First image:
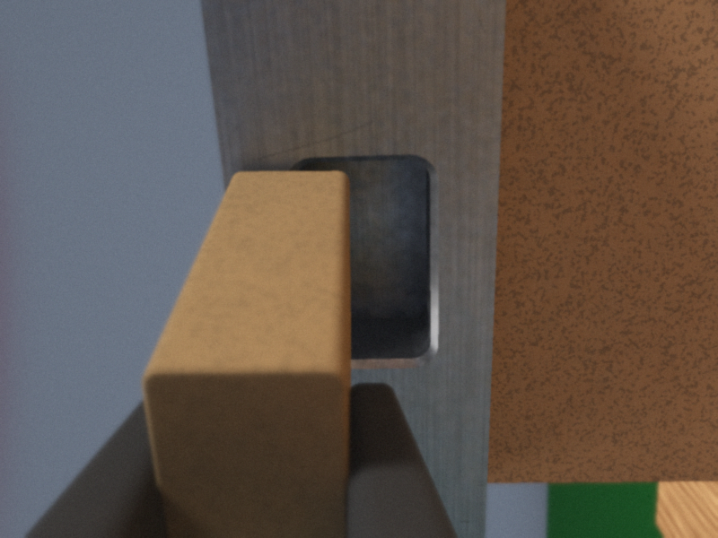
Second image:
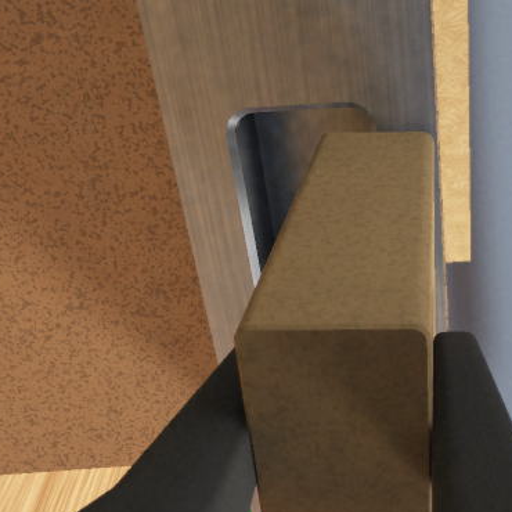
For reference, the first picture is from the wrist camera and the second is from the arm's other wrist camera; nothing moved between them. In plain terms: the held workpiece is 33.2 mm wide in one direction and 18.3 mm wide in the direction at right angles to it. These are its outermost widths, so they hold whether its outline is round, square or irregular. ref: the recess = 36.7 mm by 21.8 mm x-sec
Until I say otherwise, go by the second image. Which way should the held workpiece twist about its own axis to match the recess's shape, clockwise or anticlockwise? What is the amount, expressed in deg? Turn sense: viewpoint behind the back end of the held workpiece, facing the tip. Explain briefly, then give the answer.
Across its tip, its midline runs from [327, 224] to [434, 223]
Matched to the recess, that would run from [327, 226] to [434, 222]
So it's rolled about 2° clockwise
=> anticlockwise, 2°

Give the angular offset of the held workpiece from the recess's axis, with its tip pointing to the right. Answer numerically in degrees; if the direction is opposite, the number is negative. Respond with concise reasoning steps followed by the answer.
Tip at [380, 224]
50 mm back along its center line: [348, 428]
If it were straight, that would be at [368, 430]
The difference has a component of 20.6 px to the left
At about 9.29 px/mm, that's 20.6 / 9.29 = 2.2 mm
Its back end leans asin(2.2 / 50) = 3° that way, so its tip points to the right
=> +3

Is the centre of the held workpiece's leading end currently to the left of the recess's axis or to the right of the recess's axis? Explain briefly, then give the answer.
Tip at [380, 224], recess at [313, 215]
Gap along the axis ≈ 1.8 mm
Pushed straight in, it lands at [381, 219]
Its miss has a component of 67.8 px to the right
Scale that way ≈ 5.87 px/mm
Offset = 67.8 / 5.87 = 11.6 mm
=> right
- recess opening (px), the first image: [365, 269]
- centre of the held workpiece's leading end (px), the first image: [294, 267]
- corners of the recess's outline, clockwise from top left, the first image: [291, 165], [430, 161], [431, 361], [308, 364]
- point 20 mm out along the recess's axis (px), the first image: [361, 330]
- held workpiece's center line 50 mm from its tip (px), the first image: [260, 476]
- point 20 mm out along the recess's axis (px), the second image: [297, 274]
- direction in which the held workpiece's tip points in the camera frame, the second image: [-0.01, -0.44, 0.90]
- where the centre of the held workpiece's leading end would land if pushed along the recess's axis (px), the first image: [295, 262]
